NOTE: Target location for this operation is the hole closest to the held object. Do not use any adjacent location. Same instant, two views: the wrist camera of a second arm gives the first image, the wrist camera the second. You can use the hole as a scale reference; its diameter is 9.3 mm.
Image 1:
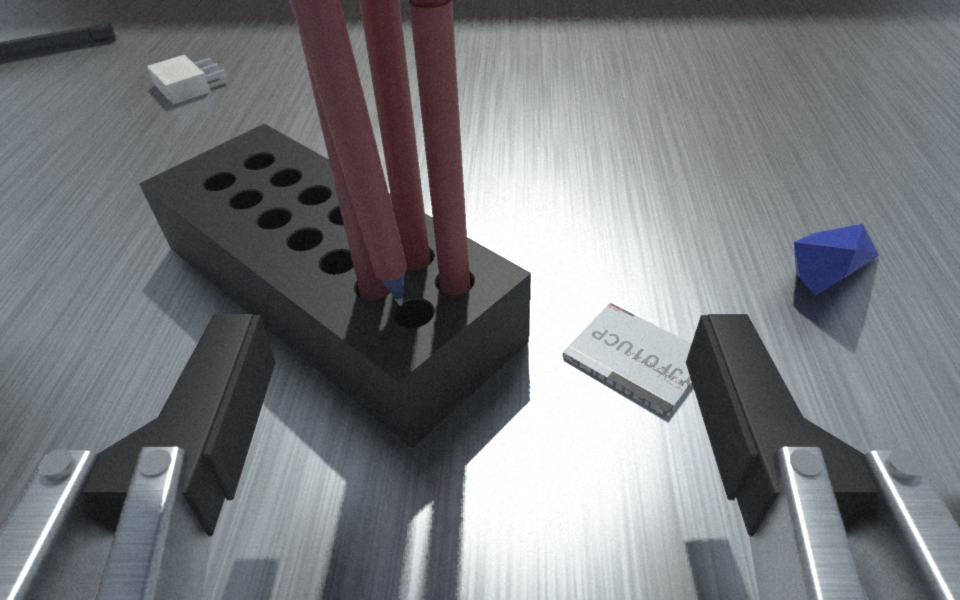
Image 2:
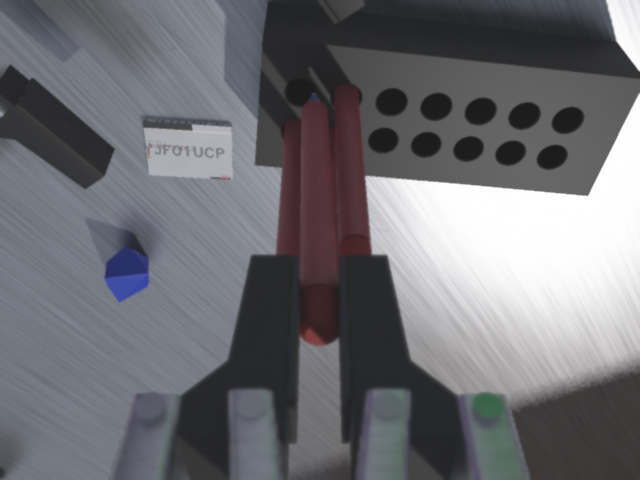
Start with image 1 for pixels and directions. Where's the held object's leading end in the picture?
(400, 304)
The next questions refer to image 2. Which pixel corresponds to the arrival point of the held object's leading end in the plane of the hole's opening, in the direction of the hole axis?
(313, 93)
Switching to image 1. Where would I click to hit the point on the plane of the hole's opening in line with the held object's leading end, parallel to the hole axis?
(400, 305)
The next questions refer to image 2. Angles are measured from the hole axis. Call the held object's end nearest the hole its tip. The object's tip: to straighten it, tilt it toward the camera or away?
Toward, by 4°.
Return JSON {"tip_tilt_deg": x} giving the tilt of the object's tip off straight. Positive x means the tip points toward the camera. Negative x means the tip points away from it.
{"tip_tilt_deg": -4}
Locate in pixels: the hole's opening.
(300, 93)
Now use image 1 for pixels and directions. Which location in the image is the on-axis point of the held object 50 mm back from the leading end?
(350, 125)
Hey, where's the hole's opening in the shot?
(413, 312)
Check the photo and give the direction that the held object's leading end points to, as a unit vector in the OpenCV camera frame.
[0.09, 0.67, 0.74]
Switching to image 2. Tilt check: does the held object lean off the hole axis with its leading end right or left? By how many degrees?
left, 1 degree
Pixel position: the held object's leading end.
(313, 93)
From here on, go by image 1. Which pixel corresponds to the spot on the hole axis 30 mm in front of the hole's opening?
(397, 211)
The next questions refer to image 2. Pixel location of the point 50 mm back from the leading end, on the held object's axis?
(316, 181)
